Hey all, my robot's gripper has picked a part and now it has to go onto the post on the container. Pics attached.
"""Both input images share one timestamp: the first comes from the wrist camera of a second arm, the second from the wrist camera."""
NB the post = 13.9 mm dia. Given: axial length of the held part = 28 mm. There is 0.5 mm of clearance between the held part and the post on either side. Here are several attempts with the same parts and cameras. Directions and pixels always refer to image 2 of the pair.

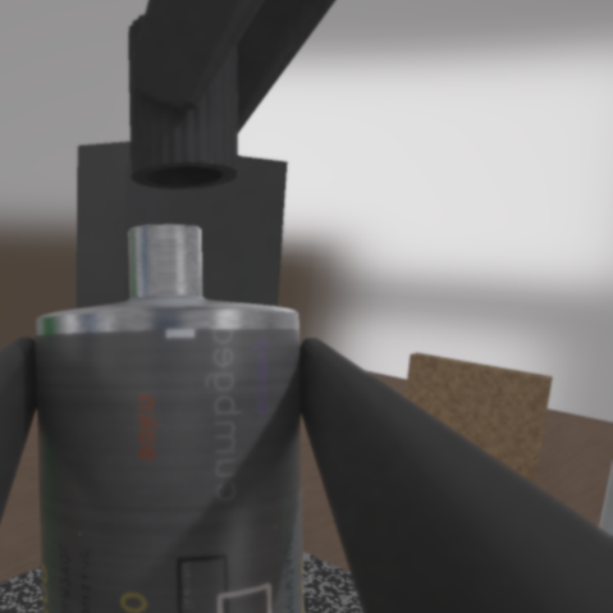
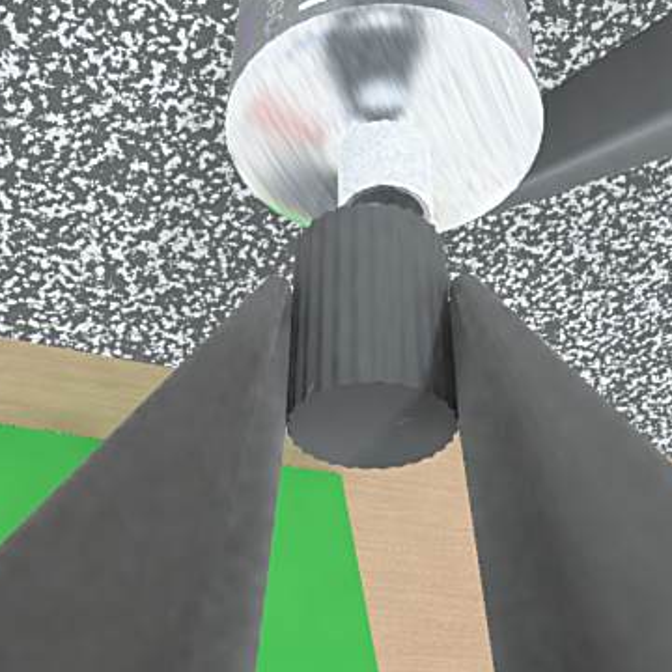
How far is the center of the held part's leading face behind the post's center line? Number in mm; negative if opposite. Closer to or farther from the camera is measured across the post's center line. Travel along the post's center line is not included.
-3.6

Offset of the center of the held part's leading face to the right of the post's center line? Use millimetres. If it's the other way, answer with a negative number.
-2.3

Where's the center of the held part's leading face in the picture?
(369, 254)

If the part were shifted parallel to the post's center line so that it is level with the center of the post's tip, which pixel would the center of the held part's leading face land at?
(369, 200)

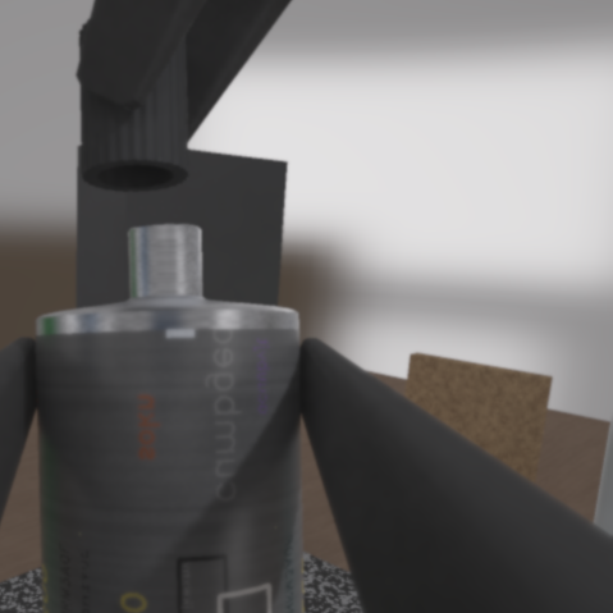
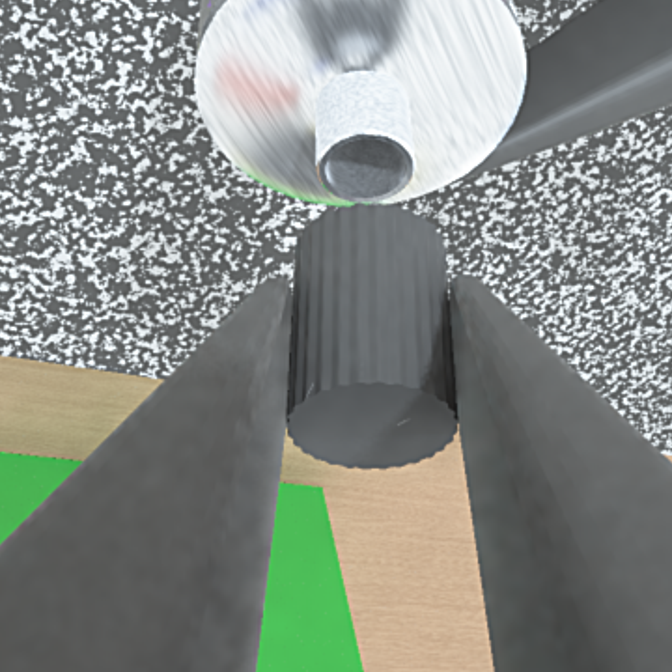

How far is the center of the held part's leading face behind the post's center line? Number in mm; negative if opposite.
+5.7

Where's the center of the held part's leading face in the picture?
(370, 254)

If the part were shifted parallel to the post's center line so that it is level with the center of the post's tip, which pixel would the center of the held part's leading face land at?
(366, 198)

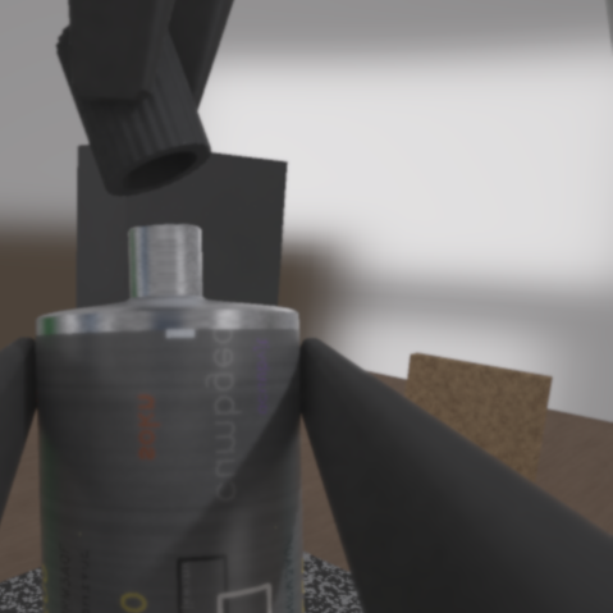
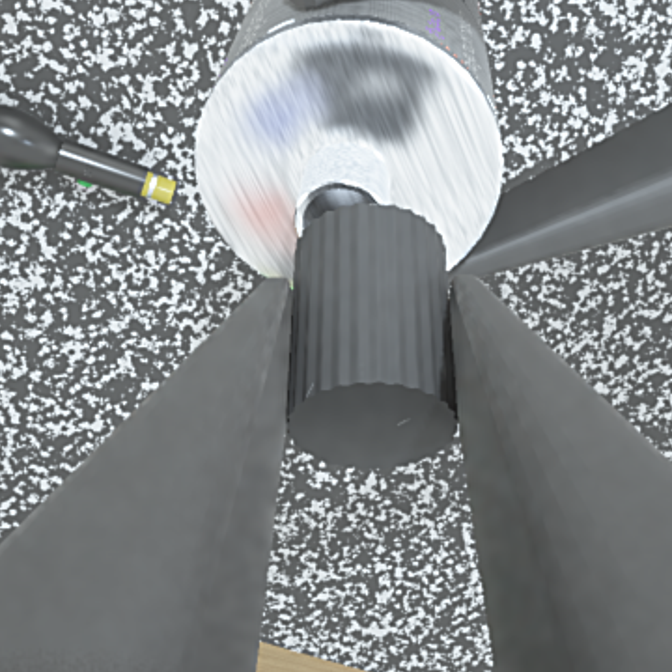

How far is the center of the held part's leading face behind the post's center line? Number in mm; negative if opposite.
-1.3

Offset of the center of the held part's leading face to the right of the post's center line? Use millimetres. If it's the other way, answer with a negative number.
+4.6

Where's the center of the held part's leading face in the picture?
(370, 254)

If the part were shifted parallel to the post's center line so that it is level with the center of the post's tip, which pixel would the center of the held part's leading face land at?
(372, 219)

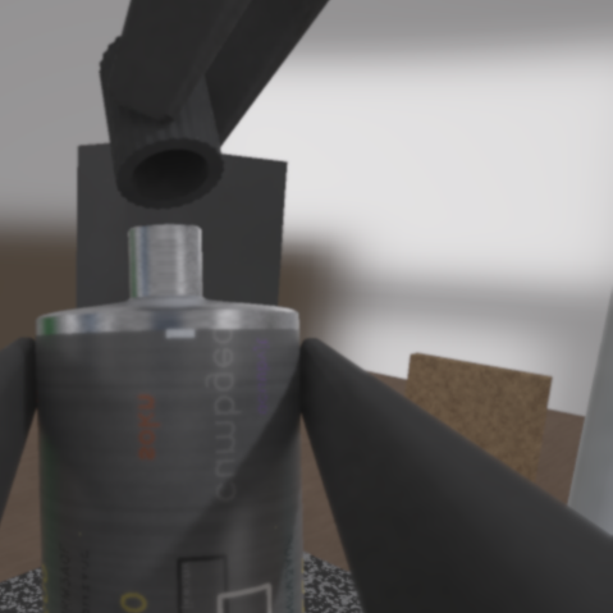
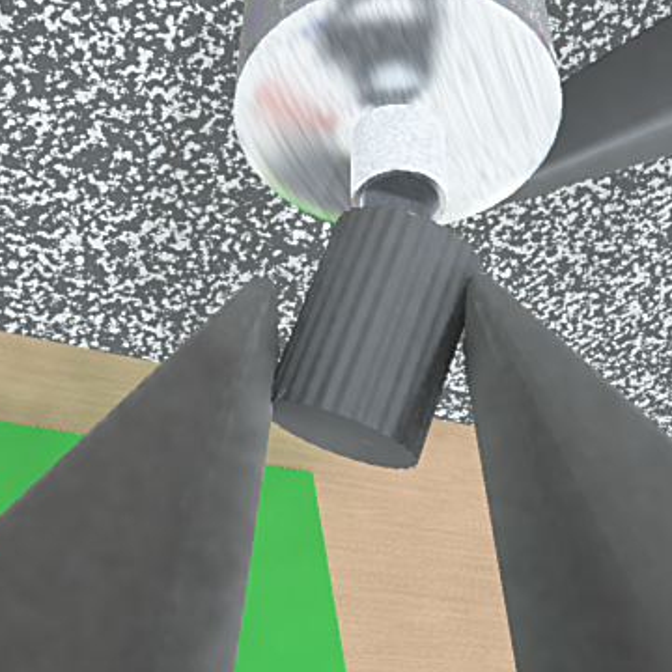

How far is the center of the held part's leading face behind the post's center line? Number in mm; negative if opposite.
-1.6

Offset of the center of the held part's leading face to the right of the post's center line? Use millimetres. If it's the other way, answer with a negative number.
+1.0

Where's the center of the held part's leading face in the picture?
(409, 247)

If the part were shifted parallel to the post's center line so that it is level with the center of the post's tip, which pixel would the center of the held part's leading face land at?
(406, 194)
